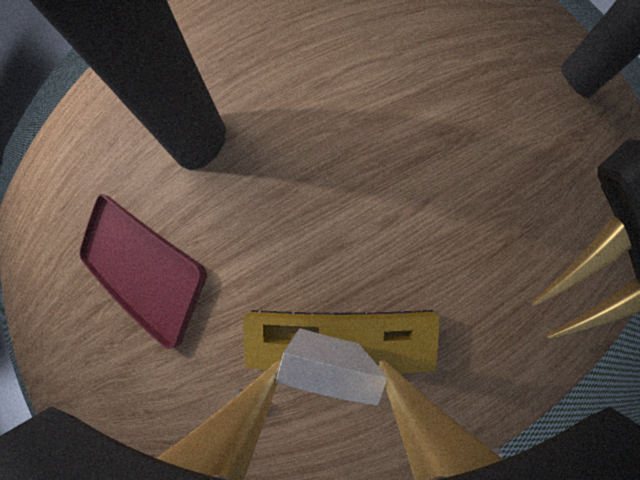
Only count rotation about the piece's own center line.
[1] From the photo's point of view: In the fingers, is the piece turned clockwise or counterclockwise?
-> clockwise
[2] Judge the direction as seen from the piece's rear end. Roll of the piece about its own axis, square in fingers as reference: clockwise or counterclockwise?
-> clockwise
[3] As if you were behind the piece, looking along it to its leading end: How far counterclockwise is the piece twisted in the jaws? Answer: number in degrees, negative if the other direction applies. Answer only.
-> -15
